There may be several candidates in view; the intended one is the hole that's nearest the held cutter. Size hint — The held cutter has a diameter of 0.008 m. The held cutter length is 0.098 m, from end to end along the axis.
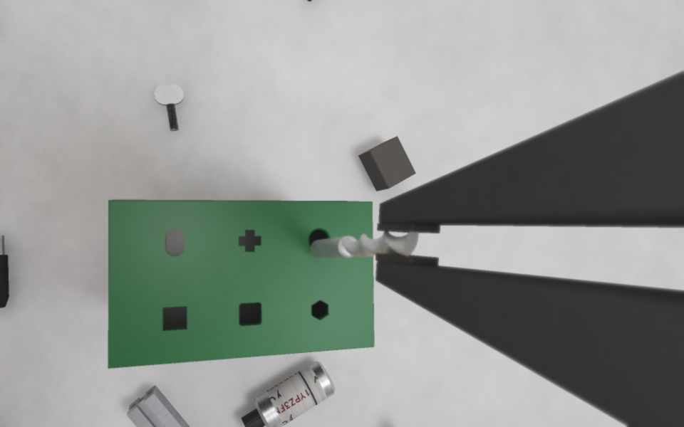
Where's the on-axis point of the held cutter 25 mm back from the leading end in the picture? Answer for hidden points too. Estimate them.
(334, 247)
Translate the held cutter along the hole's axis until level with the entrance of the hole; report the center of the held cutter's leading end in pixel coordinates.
(318, 248)
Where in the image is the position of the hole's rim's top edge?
(319, 229)
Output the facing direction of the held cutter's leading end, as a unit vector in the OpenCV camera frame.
[-0.30, 0.08, 0.95]
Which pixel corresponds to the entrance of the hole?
(319, 239)
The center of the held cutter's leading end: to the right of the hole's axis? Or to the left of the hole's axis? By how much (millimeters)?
0.6 mm left
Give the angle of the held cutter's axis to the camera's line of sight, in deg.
15
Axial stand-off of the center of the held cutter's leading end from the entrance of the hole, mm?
Unclear from nearly end-on: probably 0 to 19 mm. A look from the side would help.
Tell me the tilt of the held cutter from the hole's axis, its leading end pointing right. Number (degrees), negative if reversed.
0
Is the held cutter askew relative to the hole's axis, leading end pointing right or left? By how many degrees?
0°
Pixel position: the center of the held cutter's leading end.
(318, 248)
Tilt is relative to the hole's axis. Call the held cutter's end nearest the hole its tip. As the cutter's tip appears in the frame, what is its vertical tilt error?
Tip tilted down
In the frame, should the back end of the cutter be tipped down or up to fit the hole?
down
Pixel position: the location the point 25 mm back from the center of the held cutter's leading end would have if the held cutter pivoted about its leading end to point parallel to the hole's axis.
(334, 250)
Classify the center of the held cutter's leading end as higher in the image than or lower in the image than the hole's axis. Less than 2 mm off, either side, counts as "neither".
Lower
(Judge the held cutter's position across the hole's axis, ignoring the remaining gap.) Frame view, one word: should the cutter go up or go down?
up
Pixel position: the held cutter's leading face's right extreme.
(325, 248)
